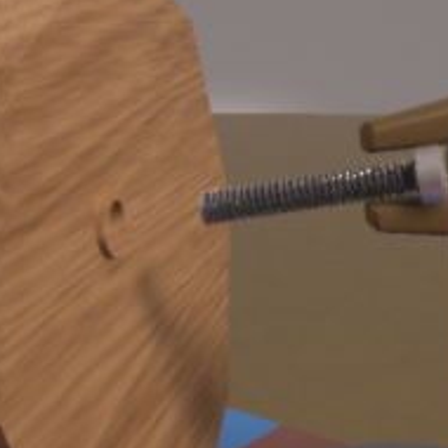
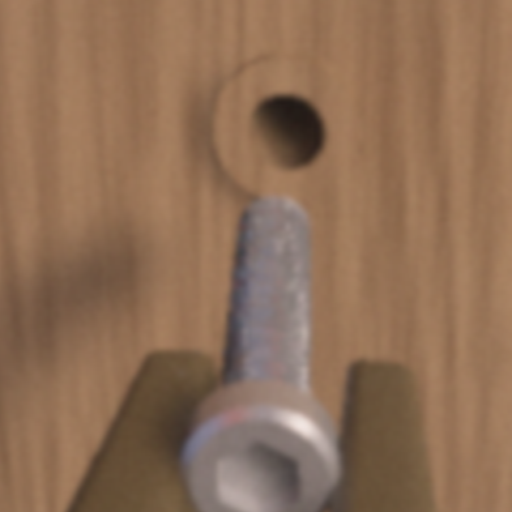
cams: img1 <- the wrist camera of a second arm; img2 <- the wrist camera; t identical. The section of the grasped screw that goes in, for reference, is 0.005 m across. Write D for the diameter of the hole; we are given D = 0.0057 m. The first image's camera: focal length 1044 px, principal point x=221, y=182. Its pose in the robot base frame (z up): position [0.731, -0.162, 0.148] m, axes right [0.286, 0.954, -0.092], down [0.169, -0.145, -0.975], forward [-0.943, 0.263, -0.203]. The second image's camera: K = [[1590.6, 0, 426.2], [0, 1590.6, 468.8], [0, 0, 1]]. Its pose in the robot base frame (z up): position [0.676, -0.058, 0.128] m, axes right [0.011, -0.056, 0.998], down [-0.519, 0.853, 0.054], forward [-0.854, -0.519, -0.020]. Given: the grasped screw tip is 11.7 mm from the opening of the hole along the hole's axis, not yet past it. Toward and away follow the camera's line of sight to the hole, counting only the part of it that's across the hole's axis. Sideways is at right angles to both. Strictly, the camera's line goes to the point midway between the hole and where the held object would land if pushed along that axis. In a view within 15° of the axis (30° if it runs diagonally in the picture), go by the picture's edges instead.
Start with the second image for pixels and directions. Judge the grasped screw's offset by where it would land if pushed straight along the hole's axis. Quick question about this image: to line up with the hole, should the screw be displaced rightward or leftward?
It should be displaced leftward.
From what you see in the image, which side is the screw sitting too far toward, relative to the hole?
The right
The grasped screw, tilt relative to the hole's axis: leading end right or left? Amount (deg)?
Left, 6 degrees
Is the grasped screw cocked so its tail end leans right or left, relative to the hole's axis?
Right
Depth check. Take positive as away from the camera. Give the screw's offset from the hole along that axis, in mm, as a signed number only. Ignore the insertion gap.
+2.9
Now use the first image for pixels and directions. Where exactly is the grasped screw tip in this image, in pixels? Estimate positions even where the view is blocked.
x=203, y=208
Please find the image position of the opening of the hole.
x=117, y=220
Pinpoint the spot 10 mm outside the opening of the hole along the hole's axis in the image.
x=185, y=218
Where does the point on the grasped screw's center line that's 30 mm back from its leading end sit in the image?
x=418, y=176
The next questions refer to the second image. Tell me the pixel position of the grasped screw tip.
x=273, y=229
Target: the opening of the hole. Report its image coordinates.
x=286, y=132
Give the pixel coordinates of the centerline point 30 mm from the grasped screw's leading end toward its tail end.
x=261, y=446
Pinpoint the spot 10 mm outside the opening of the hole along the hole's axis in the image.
x=268, y=173
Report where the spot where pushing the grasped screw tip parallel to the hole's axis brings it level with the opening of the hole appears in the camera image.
x=294, y=176
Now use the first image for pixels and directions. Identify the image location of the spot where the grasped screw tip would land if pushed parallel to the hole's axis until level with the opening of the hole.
x=124, y=210
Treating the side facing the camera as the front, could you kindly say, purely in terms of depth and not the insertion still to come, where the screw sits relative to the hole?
Behind it
